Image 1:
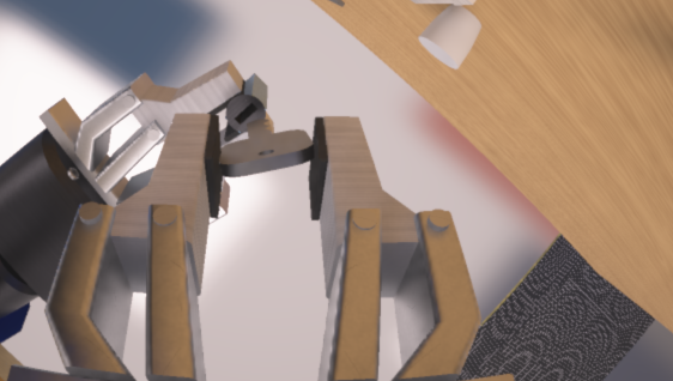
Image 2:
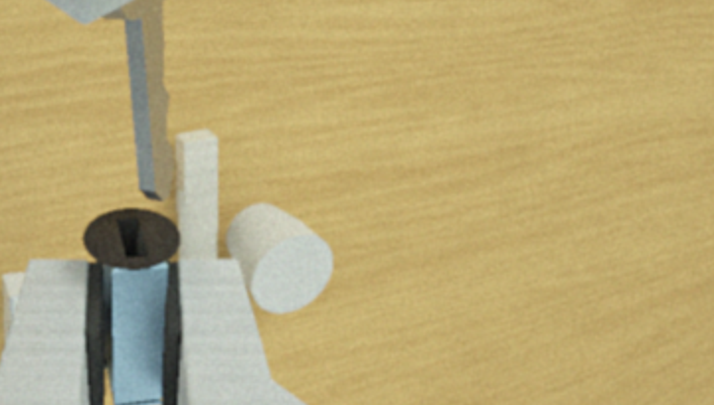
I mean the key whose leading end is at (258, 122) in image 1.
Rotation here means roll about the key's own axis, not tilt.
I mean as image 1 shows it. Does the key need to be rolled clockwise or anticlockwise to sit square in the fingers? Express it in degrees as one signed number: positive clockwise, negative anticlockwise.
12
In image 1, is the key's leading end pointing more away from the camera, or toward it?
Away
